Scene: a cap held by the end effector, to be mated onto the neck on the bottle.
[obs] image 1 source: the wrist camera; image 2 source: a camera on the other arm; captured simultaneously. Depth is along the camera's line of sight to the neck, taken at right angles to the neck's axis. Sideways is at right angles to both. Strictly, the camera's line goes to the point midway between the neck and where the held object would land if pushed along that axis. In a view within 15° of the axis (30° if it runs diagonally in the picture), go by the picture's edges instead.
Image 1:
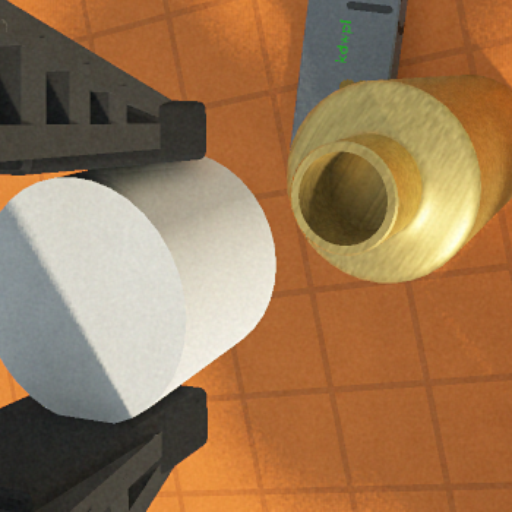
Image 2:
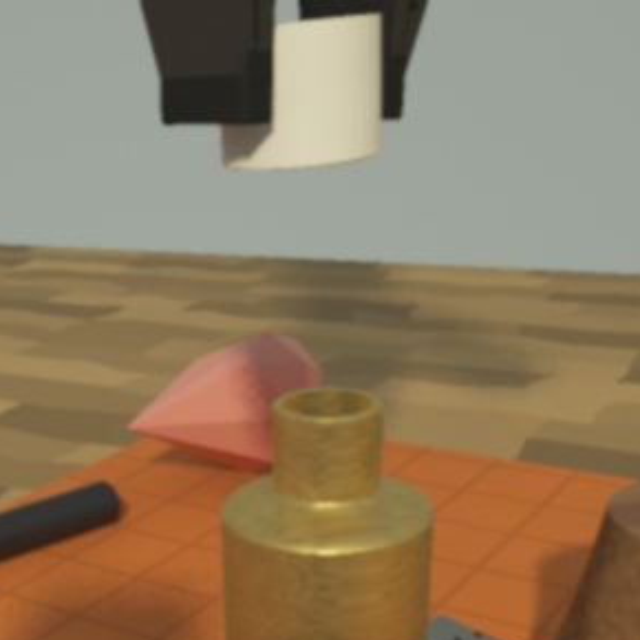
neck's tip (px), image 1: (342, 198)
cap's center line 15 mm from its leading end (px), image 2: (297, 55)
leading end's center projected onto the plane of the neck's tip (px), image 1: (310, 201)
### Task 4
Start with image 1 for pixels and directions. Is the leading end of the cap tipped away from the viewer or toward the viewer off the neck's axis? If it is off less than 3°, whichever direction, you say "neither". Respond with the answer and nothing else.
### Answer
neither
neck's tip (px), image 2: (327, 402)
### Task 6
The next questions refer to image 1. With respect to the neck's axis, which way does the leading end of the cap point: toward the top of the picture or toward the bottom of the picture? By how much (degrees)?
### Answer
up, 1°
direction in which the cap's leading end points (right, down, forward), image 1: [0.35, -0.10, 0.93]
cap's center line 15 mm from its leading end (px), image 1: (106, 288)
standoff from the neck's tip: 3.97 cm
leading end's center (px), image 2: (300, 158)
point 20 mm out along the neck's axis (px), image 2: (329, 286)
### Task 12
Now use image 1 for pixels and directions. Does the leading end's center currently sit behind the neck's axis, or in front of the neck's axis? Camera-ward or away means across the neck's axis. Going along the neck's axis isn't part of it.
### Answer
behind
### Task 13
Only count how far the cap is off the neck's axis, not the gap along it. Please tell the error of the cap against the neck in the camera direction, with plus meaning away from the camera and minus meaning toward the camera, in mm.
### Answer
+5.5 mm
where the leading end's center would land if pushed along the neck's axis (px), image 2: (300, 397)
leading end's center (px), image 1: (184, 252)
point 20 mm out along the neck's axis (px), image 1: (292, 220)
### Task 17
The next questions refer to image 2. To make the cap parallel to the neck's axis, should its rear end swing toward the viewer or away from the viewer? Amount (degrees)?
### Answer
away, 1°
